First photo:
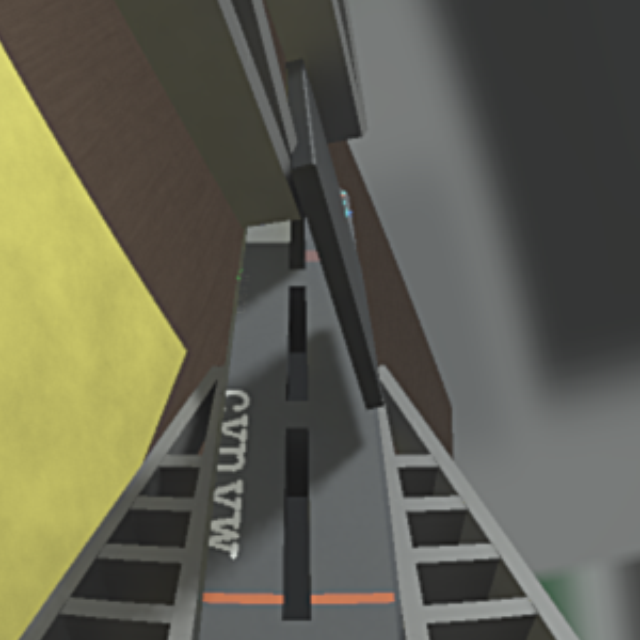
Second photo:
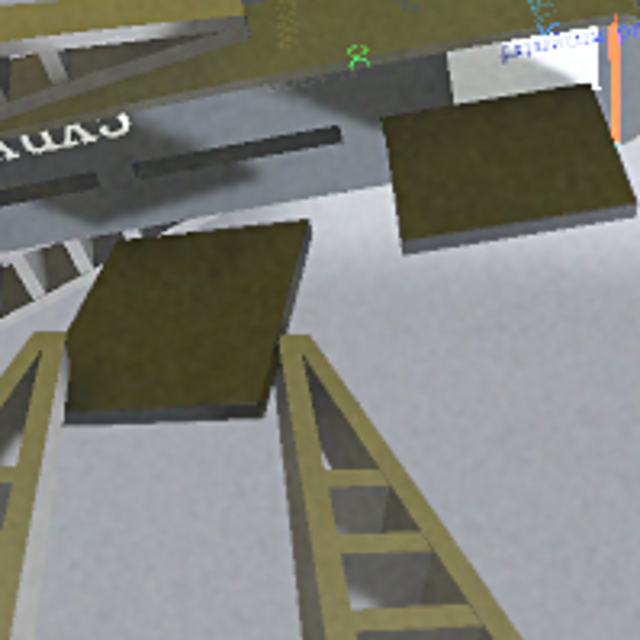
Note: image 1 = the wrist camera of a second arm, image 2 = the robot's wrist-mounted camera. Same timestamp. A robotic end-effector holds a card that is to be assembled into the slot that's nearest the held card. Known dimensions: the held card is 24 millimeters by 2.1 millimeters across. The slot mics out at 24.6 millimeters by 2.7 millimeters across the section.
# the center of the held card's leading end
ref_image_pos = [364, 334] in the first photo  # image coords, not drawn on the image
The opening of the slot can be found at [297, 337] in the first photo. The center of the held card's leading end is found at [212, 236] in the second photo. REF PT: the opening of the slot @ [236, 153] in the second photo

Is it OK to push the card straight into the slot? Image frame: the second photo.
No. Swing the card's back end 11 degrees to the right and 13 degrees further from the camera, pivoting on its leading end. Shift the card 2.4 mm to the right and 9.4 mm nearer to the camera. Then push it straight in.
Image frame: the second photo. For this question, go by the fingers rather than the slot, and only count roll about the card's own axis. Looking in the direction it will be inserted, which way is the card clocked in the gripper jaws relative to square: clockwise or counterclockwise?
Counterclockwise
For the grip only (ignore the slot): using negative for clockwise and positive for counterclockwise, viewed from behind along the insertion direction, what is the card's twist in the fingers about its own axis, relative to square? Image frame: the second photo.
17°
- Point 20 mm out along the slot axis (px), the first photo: [297, 202]
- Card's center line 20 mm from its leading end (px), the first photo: [327, 204]
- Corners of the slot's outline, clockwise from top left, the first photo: [288, 286], [306, 286], [308, 400], [286, 400]
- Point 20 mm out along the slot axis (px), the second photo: [233, 283]
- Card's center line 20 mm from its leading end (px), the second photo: [169, 339]
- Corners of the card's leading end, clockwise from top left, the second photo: [117, 239], [309, 217], [313, 233], [122, 253]
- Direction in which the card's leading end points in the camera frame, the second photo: [0.25, -0.54, 0.80]
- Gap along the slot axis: 4.3 mm
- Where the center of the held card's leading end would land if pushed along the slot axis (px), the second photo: [213, 211]
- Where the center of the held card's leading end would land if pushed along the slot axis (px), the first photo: [362, 360]
